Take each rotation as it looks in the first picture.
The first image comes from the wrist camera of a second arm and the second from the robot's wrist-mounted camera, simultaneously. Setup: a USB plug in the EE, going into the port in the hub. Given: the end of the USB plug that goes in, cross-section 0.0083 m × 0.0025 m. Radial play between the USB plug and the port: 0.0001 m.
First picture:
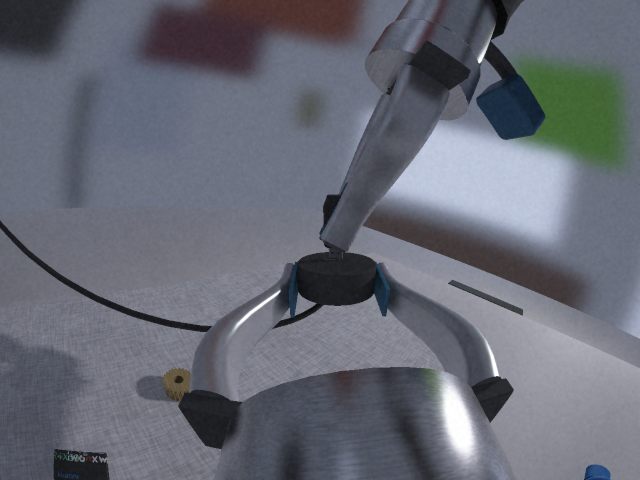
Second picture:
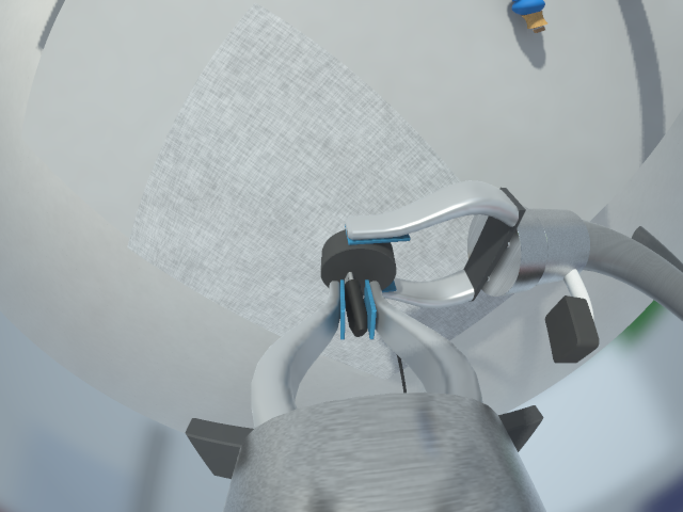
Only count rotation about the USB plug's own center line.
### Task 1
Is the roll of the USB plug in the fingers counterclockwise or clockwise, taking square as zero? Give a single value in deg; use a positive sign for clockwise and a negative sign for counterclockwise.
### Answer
18.3

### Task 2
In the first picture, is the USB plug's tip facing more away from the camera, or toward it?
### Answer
Away

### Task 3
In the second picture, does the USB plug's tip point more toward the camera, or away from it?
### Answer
Away
